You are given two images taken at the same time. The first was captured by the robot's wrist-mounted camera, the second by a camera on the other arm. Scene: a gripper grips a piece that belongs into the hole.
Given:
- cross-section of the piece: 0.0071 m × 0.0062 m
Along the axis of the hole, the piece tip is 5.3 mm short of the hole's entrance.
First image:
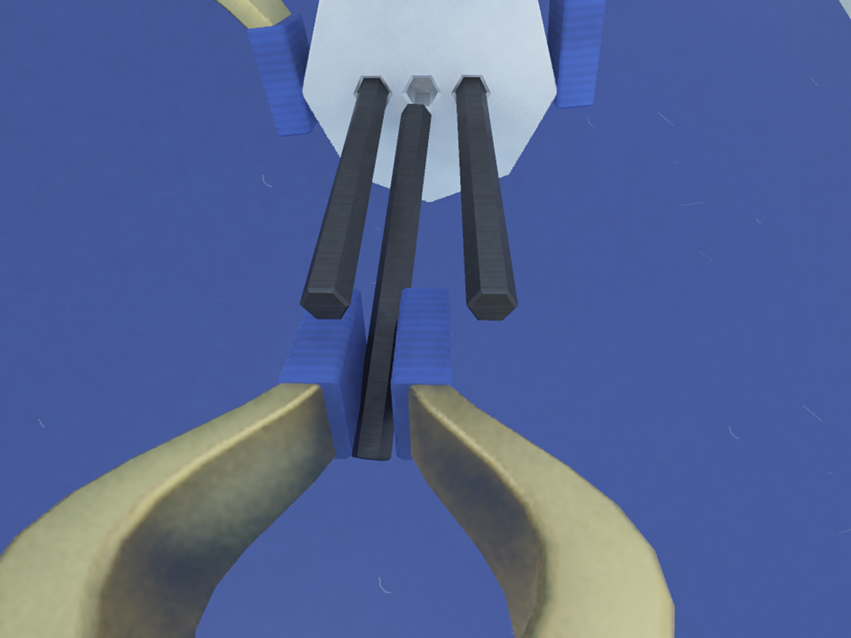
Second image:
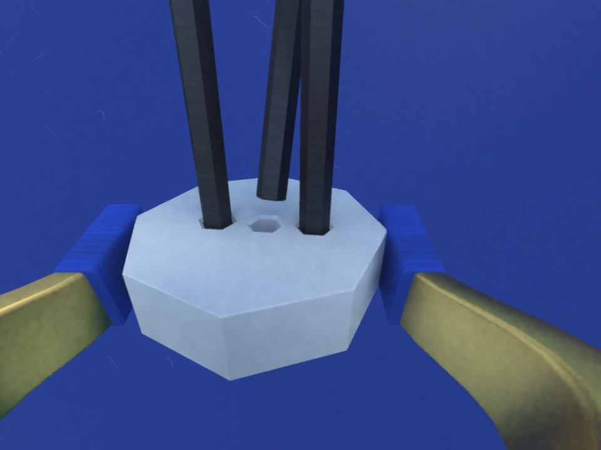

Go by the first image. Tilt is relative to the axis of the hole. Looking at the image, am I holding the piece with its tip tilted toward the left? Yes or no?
No
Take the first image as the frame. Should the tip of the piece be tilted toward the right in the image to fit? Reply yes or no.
no
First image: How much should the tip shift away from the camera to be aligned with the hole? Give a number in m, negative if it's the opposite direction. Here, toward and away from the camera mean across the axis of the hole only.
-0.0022
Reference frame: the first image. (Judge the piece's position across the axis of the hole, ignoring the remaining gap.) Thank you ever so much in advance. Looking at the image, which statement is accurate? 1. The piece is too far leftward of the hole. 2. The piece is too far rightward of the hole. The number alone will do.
1
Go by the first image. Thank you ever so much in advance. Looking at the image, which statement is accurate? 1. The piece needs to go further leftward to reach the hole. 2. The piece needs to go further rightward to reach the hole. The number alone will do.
2
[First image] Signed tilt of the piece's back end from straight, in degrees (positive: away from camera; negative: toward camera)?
+21°
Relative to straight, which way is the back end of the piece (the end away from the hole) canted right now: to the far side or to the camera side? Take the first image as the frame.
Far side
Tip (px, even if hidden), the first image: (416, 112)
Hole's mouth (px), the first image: (421, 93)
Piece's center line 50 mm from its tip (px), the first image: (389, 312)
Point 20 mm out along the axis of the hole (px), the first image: (419, 134)
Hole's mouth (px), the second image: (265, 223)
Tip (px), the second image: (270, 199)
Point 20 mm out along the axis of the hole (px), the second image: (261, 138)
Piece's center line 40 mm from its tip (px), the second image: (291, 13)
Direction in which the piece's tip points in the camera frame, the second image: [-0.12, 0.98, 0.17]
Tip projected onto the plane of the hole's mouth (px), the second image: (271, 219)
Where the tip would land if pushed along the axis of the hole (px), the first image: (417, 102)
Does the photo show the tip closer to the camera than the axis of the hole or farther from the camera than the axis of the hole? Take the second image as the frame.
Farther
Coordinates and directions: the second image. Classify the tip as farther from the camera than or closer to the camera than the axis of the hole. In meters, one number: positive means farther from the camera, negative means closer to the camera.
+0.0019
